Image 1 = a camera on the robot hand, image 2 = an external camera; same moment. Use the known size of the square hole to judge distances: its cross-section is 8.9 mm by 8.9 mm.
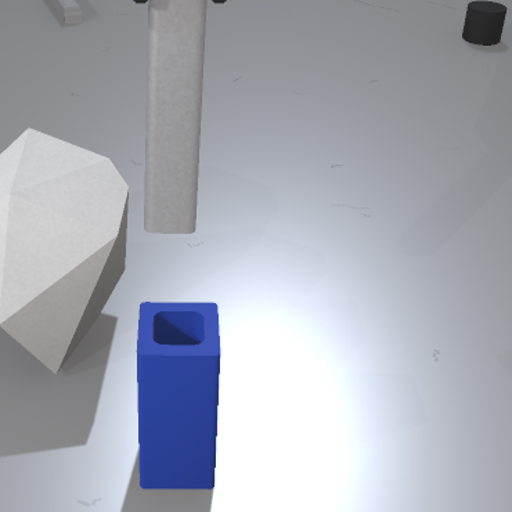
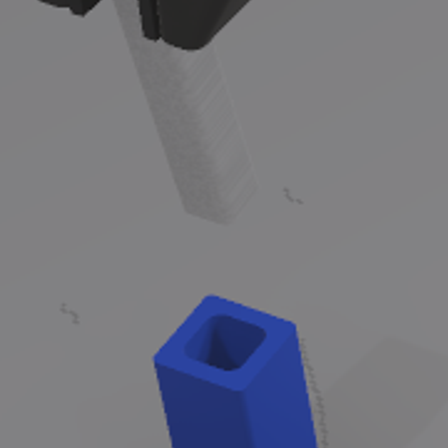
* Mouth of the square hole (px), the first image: (178, 327)
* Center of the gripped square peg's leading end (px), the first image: (169, 221)
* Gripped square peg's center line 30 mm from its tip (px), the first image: (176, 31)
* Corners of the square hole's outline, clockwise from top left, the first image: (153, 311), (203, 311), (205, 345), (152, 344)
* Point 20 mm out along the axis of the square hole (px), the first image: (179, 231)
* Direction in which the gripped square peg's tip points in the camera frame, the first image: [-0.04, 0.92, 0.40]
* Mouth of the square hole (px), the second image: (224, 342)
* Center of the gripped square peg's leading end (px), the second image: (221, 197)
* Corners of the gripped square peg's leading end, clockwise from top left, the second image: (211, 167), (264, 184), (231, 227), (179, 210)
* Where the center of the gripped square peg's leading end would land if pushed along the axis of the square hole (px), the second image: (247, 331)
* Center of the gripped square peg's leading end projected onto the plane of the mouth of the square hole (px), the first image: (169, 339)
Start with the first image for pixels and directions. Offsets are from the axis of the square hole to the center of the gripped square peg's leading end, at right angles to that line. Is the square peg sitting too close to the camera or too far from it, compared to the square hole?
Too close
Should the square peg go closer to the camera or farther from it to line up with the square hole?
Farther
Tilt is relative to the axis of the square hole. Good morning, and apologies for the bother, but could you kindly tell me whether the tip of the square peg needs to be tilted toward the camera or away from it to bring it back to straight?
Away
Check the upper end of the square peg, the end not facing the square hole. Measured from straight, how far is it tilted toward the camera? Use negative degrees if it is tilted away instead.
-6°
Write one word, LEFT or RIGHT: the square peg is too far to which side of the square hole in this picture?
LEFT
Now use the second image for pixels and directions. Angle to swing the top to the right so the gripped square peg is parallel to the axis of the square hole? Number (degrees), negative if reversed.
5
